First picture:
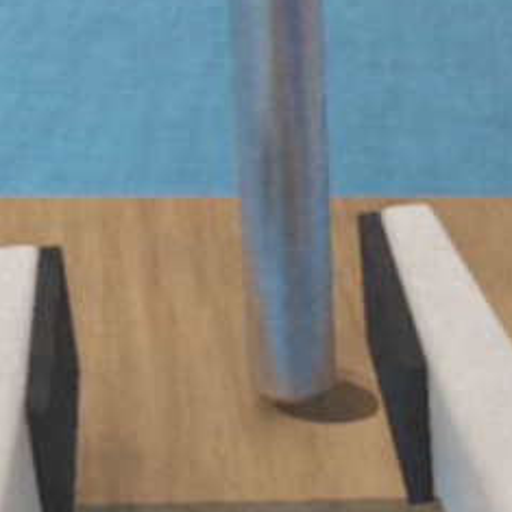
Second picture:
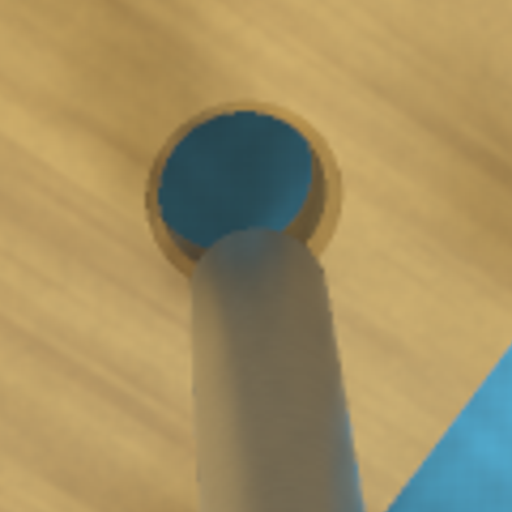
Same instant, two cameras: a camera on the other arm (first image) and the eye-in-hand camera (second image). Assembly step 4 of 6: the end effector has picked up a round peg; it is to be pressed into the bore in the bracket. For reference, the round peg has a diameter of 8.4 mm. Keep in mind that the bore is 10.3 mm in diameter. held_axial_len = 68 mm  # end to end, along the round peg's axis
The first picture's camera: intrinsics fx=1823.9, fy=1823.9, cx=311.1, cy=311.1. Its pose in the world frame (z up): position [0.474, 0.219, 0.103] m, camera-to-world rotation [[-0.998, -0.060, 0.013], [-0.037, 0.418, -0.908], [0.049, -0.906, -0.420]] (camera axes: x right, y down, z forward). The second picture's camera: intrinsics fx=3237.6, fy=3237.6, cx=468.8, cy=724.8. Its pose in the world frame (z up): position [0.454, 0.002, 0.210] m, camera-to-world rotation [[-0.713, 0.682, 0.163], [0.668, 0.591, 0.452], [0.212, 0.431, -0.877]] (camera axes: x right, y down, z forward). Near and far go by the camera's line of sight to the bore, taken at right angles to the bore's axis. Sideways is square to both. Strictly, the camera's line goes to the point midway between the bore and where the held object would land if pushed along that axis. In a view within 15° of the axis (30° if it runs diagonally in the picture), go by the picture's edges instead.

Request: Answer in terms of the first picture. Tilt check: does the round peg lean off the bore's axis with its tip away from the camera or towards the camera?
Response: Towards

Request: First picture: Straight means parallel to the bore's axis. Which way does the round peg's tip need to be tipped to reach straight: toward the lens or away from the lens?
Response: Away from the lens, by 5°.

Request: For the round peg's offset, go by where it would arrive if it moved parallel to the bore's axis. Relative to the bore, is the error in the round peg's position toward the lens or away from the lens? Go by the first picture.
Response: Toward the lens

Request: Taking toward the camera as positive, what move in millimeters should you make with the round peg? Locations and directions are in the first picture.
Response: -3.8 mm

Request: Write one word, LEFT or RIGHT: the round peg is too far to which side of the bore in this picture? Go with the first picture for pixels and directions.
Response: LEFT
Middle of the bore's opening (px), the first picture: (327, 394)
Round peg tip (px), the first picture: (292, 387)
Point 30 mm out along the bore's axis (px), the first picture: (344, 98)
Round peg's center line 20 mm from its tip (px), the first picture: (282, 183)
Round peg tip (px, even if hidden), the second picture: (258, 291)
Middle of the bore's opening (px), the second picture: (244, 198)
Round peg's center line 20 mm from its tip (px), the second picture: (270, 409)
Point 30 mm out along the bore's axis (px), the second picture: (331, 363)
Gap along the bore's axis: 2.5 mm
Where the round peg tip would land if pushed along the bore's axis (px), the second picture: (251, 278)
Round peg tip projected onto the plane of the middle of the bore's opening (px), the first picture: (291, 411)
